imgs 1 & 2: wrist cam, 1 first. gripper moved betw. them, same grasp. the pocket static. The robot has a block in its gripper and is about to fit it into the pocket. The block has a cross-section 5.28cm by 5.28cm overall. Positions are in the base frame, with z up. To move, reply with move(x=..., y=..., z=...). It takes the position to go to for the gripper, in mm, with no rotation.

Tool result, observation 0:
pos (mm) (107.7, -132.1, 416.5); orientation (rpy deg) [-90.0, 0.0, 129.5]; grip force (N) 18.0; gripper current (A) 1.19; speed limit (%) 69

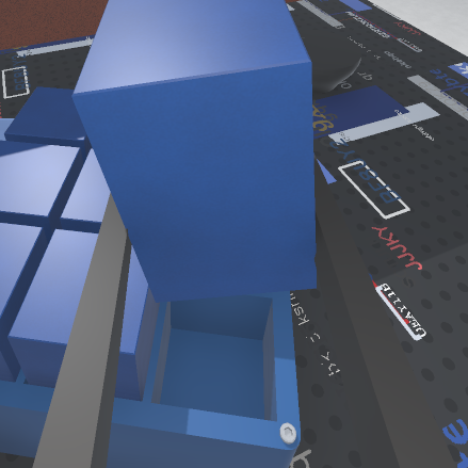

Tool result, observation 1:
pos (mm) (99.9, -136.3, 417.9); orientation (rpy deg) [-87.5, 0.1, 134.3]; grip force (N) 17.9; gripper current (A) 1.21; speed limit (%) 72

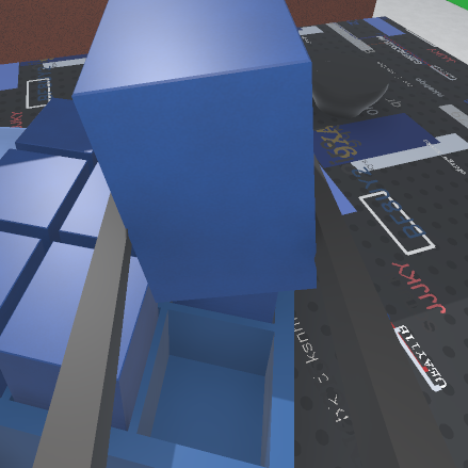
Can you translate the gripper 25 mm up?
move(x=99.9, y=-136.3, z=442.9)
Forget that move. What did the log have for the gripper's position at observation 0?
(107.7, -132.1, 416.5)
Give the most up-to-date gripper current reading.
1.21 A
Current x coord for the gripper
99.9
